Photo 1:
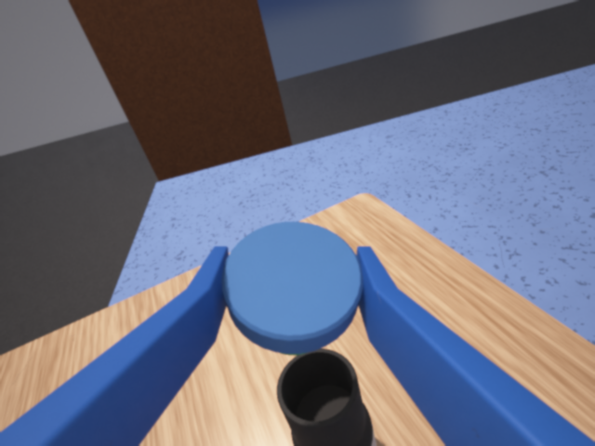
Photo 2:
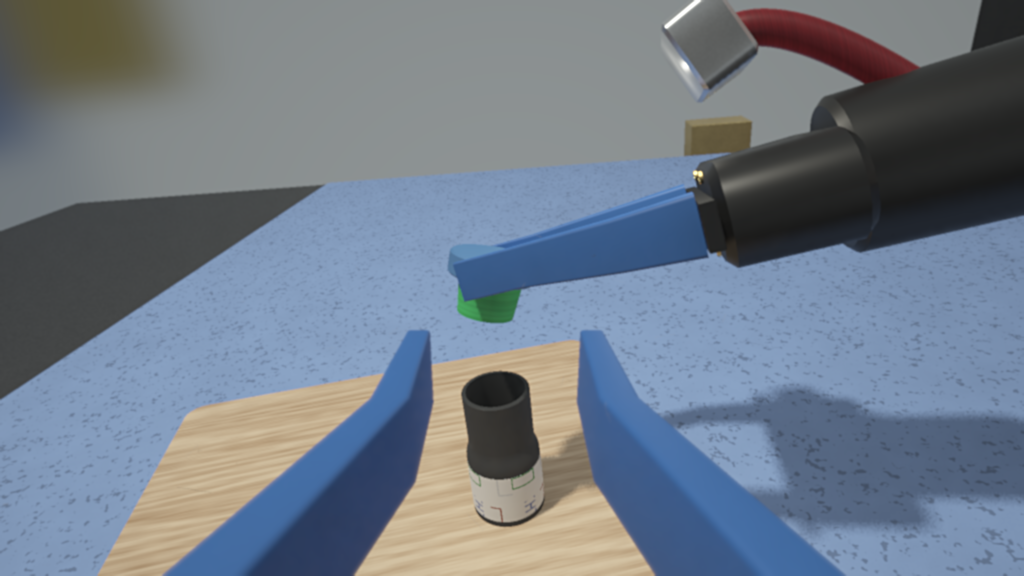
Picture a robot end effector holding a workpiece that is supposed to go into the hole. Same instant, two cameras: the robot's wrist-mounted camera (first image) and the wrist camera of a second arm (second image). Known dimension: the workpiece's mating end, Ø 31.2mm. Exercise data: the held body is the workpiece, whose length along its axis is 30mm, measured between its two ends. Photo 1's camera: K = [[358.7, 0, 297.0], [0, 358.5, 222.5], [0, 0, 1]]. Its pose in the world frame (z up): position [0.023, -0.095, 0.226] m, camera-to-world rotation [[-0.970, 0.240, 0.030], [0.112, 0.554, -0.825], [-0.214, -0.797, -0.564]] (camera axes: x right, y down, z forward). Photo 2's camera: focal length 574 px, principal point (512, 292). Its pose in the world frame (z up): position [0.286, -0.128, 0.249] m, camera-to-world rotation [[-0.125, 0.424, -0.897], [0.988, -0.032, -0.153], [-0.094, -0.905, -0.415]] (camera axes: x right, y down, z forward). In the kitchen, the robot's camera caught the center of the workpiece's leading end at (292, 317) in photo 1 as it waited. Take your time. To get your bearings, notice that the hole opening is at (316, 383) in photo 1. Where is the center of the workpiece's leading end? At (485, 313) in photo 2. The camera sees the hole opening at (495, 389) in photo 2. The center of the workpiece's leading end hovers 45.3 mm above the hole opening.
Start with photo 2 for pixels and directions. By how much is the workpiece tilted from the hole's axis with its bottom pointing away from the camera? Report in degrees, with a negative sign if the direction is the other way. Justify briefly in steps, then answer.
If it were straight, the workpiece would be seen about 64° from end-on
It's seen about 72° from end-on
Its top leans 72 - 64 = 8° away from the camera, so its bottom points toward the camera
Final answer: -8
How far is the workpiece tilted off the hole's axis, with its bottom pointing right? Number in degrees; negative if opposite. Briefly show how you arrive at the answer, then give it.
Bottom at (485, 313)
10 mm back along its center line: (488, 294)
If it were straight, that would be at (482, 295)
The difference has a component of 5.6 px right
At about 2.04 px/mm, that's 5.6 / 2.04 = 2.7 mm
Its top leans asin(2.7 / 10) = 16° that way, so its bottom points left
Final answer: -16
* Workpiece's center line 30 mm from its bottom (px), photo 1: (292, 271)
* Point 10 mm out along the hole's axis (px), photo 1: (312, 371)
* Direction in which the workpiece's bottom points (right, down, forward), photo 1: [-0.01, 0.67, 0.74]
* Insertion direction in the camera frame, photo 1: [0.21, 0.80, 0.56]
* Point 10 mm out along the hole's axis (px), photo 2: (493, 373)
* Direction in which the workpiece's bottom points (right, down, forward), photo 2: [-0.17, 0.95, 0.26]
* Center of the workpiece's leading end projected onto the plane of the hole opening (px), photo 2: (495, 389)
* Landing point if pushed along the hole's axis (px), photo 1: (315, 384)
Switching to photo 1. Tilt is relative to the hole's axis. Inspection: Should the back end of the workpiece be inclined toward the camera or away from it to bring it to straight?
The back end should be inclined 16° away from the camera.
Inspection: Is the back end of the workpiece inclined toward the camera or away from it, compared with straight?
The back end is inclined 16° toward the camera.
